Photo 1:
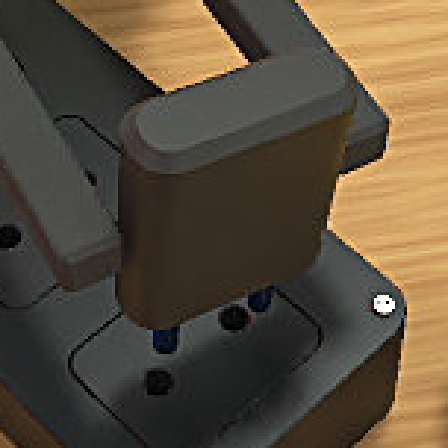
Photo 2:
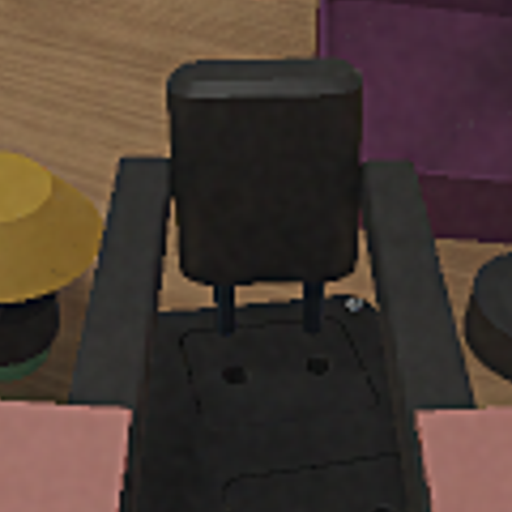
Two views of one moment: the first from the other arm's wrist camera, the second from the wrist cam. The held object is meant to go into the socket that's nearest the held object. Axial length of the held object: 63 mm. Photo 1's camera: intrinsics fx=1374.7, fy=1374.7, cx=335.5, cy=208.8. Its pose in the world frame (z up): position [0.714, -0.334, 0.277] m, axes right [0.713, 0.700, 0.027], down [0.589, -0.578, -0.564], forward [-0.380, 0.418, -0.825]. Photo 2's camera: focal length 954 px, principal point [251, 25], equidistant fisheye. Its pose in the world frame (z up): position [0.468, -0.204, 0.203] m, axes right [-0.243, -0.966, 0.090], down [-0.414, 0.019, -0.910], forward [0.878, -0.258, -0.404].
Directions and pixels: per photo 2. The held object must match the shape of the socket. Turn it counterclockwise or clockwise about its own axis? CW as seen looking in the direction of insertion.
counterclockwise

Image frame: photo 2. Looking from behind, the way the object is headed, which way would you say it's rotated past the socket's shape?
Clockwise.

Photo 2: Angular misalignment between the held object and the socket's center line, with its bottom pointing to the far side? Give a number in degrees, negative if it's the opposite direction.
-1

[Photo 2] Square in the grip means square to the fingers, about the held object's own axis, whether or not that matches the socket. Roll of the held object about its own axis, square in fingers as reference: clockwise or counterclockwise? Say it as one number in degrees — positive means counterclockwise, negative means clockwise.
0

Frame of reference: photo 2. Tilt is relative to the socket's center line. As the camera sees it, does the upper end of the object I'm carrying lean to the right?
No

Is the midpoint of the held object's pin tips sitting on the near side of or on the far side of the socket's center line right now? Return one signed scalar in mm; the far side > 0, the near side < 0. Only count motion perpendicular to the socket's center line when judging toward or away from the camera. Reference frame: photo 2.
2

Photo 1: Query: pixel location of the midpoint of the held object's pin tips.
[212, 324]

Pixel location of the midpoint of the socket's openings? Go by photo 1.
[196, 349]

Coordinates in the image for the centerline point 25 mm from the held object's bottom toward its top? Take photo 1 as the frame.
[223, 246]

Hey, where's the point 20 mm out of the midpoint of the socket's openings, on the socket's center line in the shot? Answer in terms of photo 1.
[189, 294]

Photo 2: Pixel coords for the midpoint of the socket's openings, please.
[277, 370]

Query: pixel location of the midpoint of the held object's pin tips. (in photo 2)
[269, 330]

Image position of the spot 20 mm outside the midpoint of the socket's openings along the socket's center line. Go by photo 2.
[287, 303]

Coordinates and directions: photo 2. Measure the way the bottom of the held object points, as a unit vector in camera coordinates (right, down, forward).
[0.03, 0.93, 0.37]

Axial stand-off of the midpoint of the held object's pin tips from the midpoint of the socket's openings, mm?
10 mm

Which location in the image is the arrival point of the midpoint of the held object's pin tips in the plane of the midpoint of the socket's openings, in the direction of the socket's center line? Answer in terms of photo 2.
[265, 363]

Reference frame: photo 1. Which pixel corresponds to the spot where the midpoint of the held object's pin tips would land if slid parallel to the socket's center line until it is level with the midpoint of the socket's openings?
[214, 351]
